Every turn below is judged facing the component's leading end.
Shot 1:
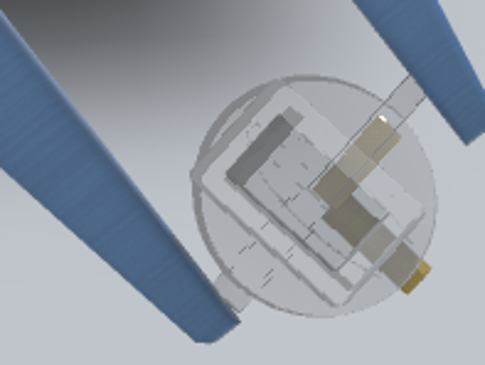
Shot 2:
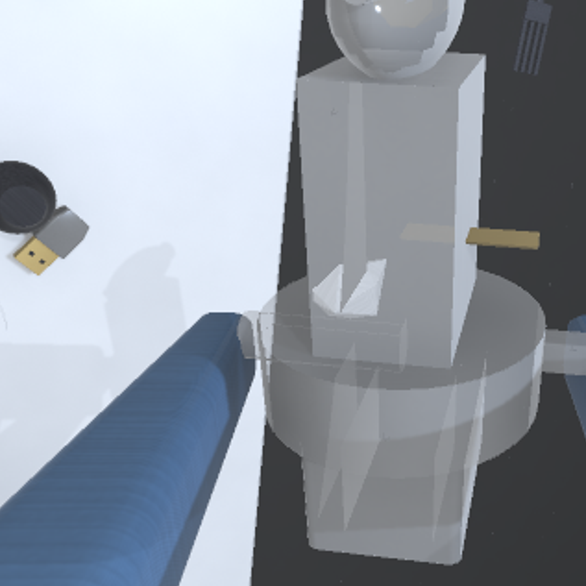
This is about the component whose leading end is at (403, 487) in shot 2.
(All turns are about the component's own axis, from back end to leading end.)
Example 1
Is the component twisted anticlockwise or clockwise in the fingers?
Anticlockwise
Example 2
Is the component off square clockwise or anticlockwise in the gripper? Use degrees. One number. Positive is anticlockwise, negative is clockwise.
10.2
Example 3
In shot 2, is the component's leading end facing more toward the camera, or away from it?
Away
